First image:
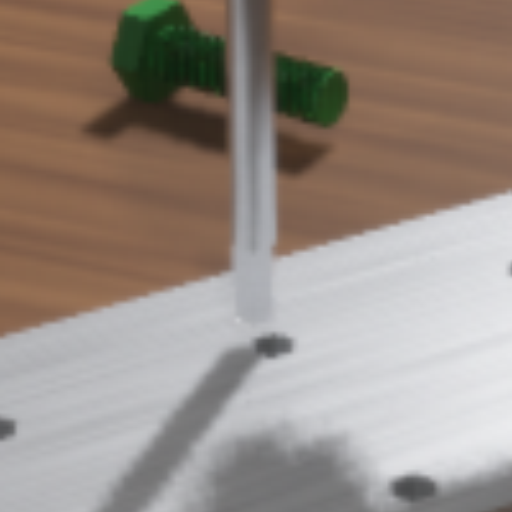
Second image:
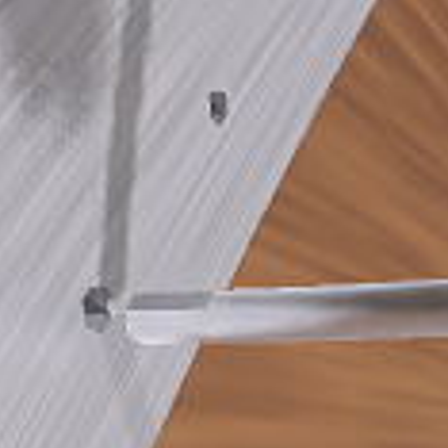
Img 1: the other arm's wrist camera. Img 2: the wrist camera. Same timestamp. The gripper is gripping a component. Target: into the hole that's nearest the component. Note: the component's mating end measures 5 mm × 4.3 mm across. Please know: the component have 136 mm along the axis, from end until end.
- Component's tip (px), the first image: [255, 313]
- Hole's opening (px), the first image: [272, 345]
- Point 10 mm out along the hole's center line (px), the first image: [266, 268]
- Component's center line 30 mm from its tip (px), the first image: [250, 79]
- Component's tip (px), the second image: [136, 319]
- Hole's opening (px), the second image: [97, 307]
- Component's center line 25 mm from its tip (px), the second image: [361, 311]
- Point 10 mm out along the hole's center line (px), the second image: [183, 313]
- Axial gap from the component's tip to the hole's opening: 3 mm
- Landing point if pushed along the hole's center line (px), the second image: [109, 317]
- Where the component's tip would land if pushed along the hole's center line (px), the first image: [257, 339]
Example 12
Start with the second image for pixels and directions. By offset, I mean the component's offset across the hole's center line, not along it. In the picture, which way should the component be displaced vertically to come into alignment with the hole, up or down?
Up
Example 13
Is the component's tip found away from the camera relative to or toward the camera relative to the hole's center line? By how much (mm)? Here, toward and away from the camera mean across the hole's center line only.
Away, 2 mm
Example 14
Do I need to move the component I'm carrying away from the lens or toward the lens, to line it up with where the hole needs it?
I need to move it toward the lens.
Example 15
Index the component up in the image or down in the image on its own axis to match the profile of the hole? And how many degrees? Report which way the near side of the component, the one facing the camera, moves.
Unclear from this view: probably between 20.0° up and 9.0° down. I'd look again from closer, or from another side.
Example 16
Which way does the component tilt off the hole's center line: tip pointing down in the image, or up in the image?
Down
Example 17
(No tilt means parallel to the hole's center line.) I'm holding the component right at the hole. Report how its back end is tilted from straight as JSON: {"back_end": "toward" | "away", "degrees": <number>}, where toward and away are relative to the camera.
{"back_end": "toward", "degrees": 4.3}
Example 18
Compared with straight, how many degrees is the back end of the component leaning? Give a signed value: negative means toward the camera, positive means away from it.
-4.3°
